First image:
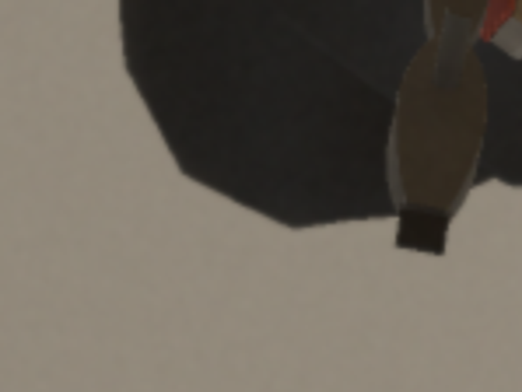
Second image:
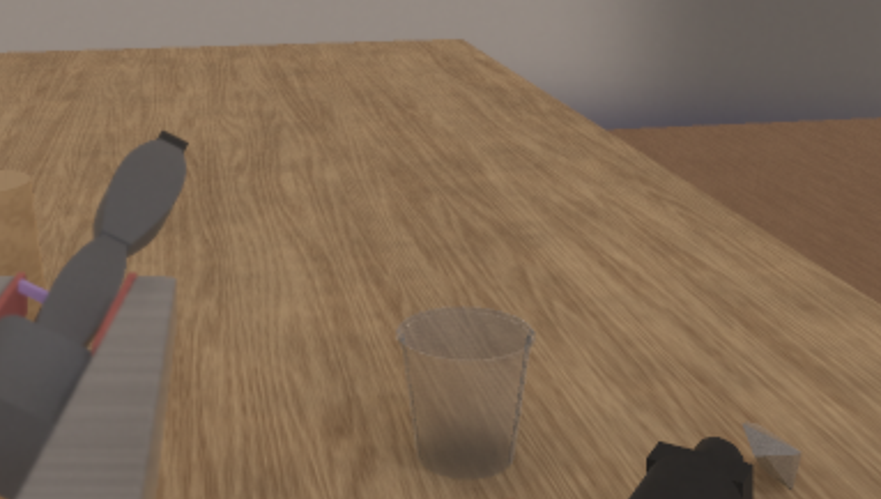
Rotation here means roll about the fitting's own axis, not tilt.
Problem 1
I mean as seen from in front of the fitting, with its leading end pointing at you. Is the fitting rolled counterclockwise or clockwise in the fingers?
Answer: counterclockwise
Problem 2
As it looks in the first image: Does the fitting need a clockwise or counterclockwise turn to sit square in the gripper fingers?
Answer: clockwise
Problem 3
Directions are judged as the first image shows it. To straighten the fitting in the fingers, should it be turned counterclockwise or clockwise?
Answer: clockwise
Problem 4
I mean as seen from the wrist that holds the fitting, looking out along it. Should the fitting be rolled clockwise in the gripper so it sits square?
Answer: no
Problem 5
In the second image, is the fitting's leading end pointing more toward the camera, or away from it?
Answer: away
